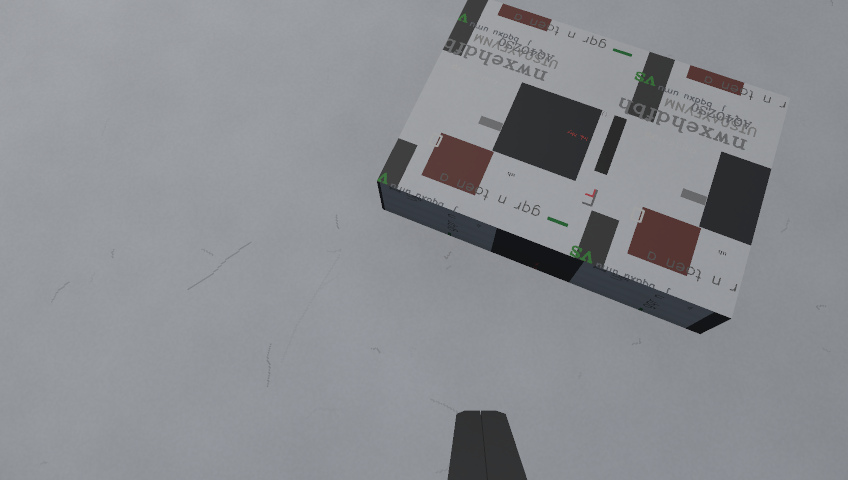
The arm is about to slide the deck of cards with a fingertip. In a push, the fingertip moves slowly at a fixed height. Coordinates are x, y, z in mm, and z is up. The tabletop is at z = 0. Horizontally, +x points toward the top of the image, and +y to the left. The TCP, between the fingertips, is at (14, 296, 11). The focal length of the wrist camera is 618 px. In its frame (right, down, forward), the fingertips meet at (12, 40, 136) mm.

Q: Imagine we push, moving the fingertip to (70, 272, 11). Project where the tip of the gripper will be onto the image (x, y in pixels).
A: (568, 190)

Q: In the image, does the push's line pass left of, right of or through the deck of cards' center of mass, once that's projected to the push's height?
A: Through it

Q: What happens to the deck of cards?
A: It slides along with almost no turn.
